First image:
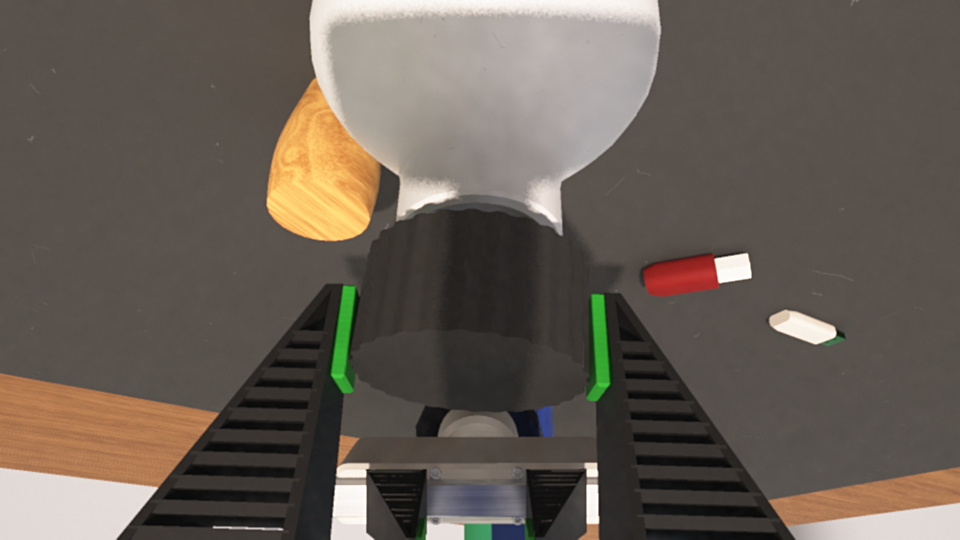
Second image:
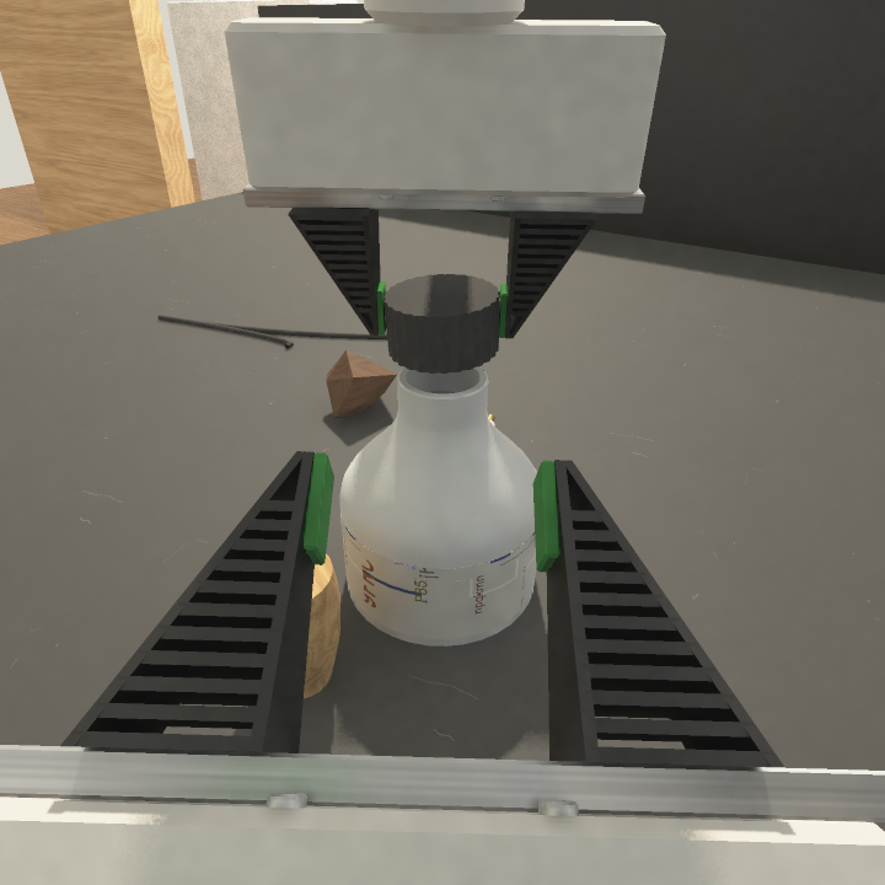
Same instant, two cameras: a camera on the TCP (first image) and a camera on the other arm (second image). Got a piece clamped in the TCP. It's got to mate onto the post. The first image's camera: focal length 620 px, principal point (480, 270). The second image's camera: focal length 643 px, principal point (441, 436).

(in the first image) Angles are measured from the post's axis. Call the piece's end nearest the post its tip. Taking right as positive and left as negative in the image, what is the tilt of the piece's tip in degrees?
3°
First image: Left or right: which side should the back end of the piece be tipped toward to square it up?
Right
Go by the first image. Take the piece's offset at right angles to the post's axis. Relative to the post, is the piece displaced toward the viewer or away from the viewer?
Toward the viewer
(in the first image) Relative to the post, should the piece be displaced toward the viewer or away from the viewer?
Away from the viewer
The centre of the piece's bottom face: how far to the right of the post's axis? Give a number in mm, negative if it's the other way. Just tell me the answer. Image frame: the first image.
0.0
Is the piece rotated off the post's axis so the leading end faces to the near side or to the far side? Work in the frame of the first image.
near side
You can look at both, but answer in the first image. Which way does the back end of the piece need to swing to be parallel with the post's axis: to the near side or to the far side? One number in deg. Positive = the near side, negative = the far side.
2
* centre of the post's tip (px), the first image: (478, 244)
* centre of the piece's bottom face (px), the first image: (477, 271)
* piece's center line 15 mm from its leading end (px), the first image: (471, 346)
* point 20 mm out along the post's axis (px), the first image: (475, 335)
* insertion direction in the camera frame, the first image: [0.02, -0.86, 0.51]
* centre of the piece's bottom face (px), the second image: (443, 347)
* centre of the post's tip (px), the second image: (442, 376)
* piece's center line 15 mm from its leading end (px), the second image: (441, 309)
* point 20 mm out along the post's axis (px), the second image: (443, 325)
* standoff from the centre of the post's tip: 9.2 mm
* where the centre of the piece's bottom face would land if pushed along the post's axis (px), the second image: (443, 370)
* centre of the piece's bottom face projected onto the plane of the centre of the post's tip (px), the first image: (479, 230)
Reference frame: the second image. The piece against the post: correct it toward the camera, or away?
toward the camera
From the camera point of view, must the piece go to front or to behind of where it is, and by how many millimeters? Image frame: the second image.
To front, 5.0 mm
